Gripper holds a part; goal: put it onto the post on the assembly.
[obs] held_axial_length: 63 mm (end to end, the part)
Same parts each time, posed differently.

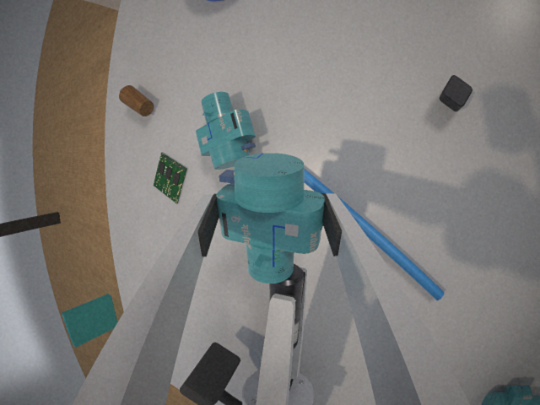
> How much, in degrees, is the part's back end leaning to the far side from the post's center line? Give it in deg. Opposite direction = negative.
-1
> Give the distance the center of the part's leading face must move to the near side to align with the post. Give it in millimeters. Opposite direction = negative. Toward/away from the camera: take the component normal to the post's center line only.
+1
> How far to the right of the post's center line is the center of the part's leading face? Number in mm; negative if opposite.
-9
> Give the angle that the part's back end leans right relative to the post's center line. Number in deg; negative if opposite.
0
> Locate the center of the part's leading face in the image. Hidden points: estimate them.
(270, 268)
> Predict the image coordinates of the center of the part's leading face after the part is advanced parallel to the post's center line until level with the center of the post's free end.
(270, 269)
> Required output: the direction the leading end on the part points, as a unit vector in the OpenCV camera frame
[0.01, 0.88, 0.47]

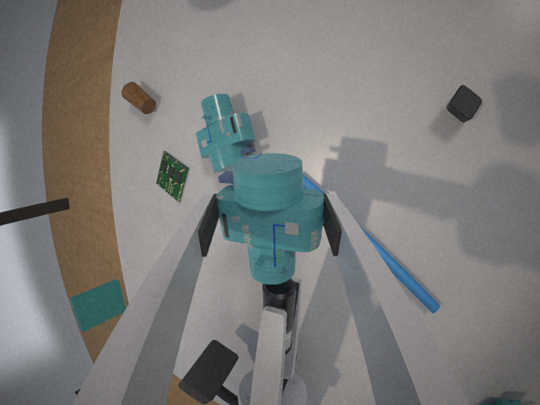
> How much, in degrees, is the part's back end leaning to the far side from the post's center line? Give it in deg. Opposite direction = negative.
+4
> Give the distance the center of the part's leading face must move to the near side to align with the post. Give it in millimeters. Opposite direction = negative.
+3
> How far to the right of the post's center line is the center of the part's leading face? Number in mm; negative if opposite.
-4
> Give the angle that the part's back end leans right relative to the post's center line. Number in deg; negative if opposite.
-2
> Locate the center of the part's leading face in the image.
(272, 269)
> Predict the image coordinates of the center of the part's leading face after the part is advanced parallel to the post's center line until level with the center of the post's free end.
(272, 279)
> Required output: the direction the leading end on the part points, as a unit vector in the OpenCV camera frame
[0.04, 0.90, 0.44]

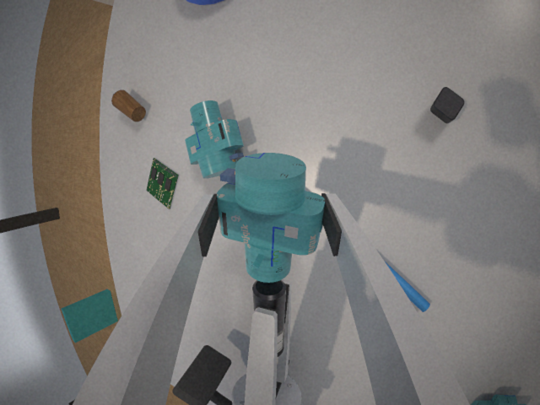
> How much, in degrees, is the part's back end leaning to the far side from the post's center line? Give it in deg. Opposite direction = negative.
-2
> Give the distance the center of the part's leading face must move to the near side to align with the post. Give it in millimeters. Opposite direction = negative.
+5
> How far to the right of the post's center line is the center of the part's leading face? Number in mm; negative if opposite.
0
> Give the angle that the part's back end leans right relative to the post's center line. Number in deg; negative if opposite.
+1
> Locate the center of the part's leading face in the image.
(268, 266)
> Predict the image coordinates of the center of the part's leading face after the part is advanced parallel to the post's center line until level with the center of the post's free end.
(268, 279)
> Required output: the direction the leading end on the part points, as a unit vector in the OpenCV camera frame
[-0.02, 0.86, 0.50]

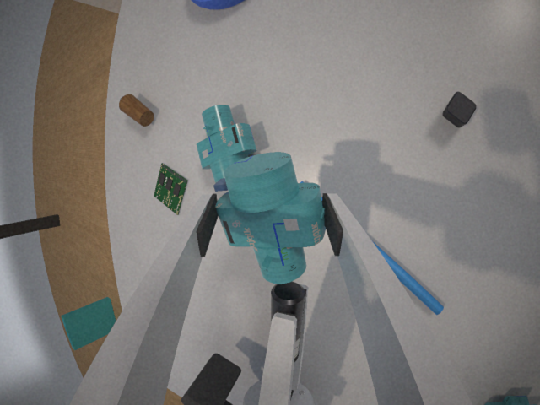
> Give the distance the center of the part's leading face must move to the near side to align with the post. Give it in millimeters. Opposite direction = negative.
+5
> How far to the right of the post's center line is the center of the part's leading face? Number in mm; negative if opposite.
-3
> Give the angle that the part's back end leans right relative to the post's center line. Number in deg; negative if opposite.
-13
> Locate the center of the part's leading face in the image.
(283, 268)
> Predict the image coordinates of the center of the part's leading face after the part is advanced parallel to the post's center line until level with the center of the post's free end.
(283, 283)
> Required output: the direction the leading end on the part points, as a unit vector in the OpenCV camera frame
[0.22, 0.88, 0.42]

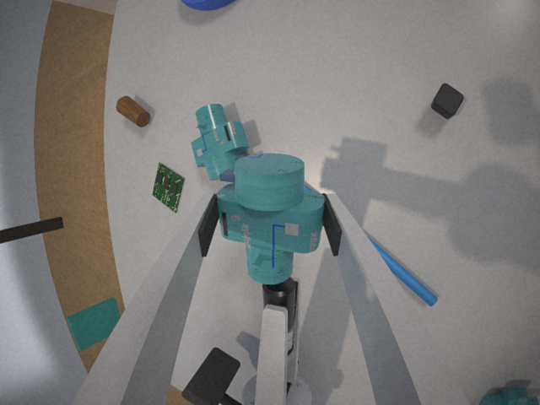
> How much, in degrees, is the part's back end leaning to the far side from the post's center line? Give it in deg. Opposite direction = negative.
+1
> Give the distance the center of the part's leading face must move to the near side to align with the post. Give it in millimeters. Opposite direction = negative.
0
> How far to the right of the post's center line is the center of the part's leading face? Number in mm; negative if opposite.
-5
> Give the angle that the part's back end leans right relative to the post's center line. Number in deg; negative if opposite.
+1
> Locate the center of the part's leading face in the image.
(270, 269)
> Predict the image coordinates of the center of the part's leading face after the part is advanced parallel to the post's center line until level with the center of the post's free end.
(270, 282)
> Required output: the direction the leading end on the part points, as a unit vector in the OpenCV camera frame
[0.00, 0.90, 0.44]

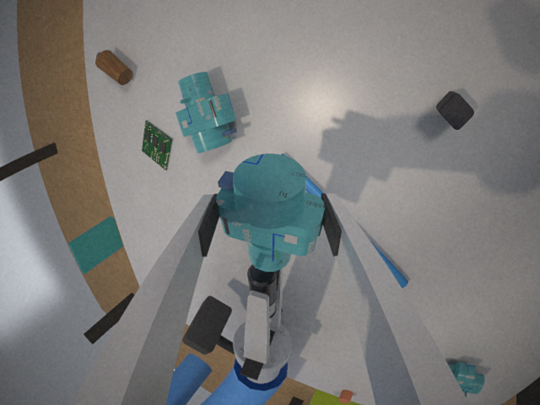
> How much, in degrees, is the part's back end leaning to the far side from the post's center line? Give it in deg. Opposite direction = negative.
0
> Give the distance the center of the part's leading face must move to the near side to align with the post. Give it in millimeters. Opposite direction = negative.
+2
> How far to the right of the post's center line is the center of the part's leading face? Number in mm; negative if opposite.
+5
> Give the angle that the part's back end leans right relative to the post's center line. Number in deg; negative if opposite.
0
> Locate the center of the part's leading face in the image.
(269, 253)
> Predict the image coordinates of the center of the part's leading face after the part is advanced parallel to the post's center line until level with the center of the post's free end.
(270, 269)
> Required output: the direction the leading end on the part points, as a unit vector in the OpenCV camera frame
[0.00, 0.68, 0.73]

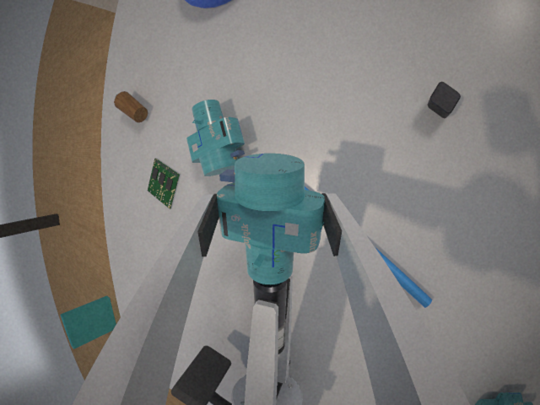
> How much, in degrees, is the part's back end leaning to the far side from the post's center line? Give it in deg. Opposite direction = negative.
0
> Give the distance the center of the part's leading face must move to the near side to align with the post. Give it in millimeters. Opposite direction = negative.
0
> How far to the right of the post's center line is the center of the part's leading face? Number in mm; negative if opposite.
0
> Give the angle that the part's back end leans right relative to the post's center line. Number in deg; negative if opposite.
0
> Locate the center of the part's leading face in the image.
(270, 269)
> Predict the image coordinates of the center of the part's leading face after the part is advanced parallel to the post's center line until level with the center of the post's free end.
(270, 278)
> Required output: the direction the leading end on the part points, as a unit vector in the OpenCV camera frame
[0.00, 0.90, 0.44]

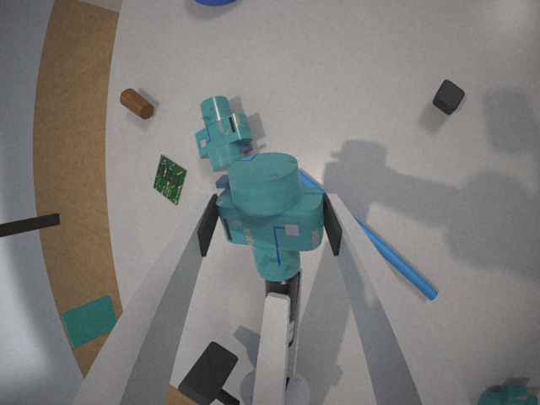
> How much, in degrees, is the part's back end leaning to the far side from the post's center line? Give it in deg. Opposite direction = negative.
-6
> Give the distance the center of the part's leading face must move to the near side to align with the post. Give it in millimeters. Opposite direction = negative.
0
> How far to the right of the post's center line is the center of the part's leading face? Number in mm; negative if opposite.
-2
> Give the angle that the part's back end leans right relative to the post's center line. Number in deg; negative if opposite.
-7
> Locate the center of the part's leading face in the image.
(278, 265)
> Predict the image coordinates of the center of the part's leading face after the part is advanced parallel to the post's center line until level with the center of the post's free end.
(278, 270)
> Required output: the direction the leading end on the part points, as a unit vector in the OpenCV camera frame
[0.13, 0.84, 0.52]
